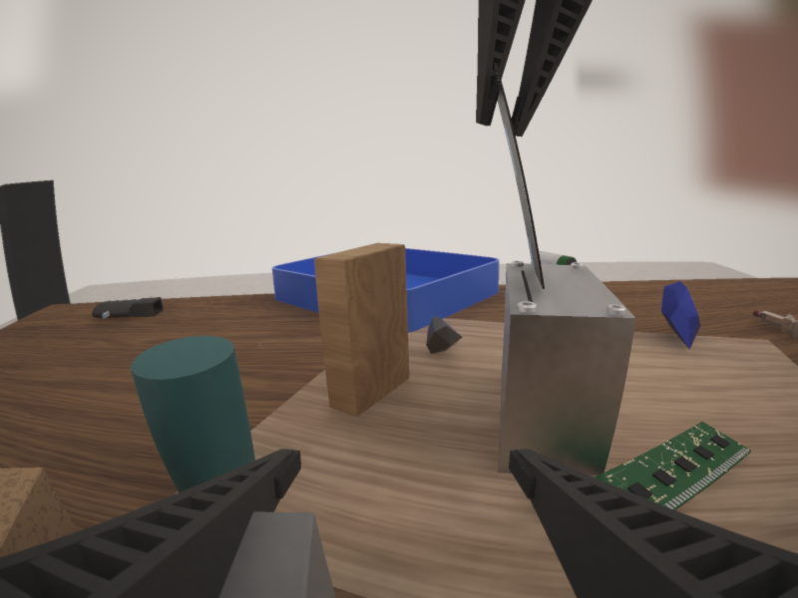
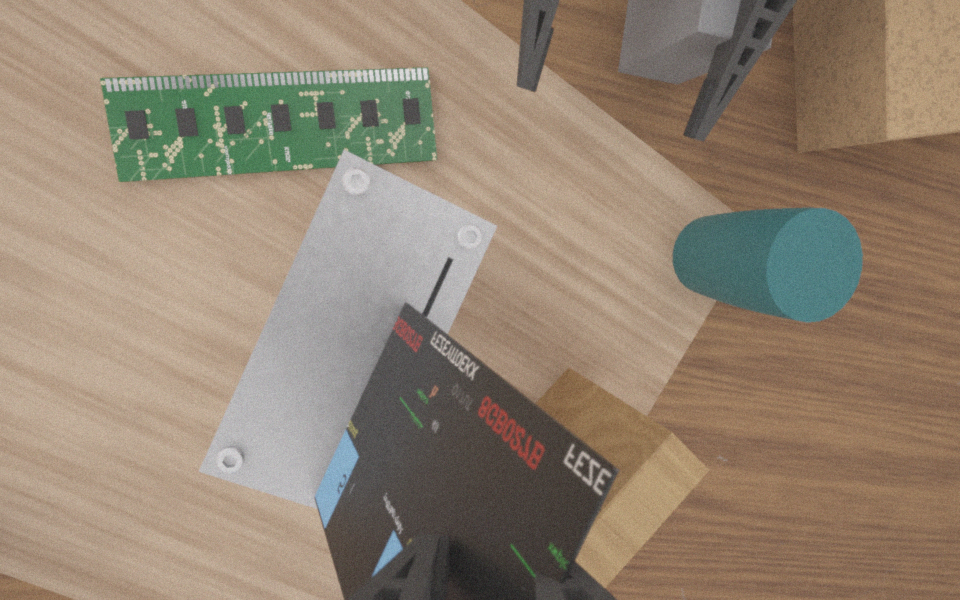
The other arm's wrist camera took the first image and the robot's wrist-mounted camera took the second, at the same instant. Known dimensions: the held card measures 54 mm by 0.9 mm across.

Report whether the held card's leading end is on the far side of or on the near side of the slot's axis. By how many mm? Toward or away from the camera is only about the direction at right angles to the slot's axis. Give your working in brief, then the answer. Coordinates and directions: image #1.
Image #1: tip at [537, 275], slot at [526, 284]
Image #2: tip at [360, 400], slot at [405, 356]
Let g be the gap along the axis, d the offset away from image #1's camera, and s the offset to the right in image #1
s ≈ 4.6 mm
In image #1 it looks 4.4 mm out along the axis: 0.97 g + 0.24 d = 4.4
In image #2 it looks -14.7 mm across the axis (right is positive): -0.83 d - 0.55 s = -14.7
Solving: g = 0.9 mm, d = 14.7 mm
So: 14.7 mm to the far side

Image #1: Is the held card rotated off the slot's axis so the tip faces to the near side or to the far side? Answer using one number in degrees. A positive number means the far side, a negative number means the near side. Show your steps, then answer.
If it were straight, the held card would be seen about 78° from end-on
It's seen about 78° from end-on
Its rear end leans 78 - 78 = 0°
So: 0

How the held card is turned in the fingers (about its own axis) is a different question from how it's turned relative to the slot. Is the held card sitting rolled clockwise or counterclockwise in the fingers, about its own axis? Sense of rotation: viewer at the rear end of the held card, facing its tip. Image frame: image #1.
Clockwise

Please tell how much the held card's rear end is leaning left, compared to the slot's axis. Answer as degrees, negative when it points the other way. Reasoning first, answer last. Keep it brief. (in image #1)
Tip at [537, 275]
50 mm back along its center line: [515, 161]
If it were straight, that would be at [539, 159]
The difference has a component of 23.4 px left
At about 2.35 px/mm, that's 23.4 / 2.35 = 10.0 mm
Its rear end leans asin(10.0 / 50) = 12° that way, so its tip points right
So: 12

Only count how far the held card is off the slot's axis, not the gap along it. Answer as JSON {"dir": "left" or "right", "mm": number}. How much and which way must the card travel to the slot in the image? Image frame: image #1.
{"dir": "left", "mm": 4.6}

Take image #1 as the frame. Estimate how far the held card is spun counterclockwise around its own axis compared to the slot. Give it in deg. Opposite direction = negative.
0
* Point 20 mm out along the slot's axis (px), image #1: [527, 235]
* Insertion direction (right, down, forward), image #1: [0.03, 0.96, 0.28]
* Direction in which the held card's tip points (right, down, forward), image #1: [0.22, 0.95, 0.21]
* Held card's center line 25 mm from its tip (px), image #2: [387, 445]
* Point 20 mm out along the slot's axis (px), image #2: [416, 377]
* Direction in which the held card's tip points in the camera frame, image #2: [-0.40, -0.23, 0.89]
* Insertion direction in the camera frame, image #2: [-0.24, -0.14, 0.96]
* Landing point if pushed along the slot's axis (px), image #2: [360, 399]
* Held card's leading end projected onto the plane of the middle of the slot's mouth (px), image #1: [537, 277]
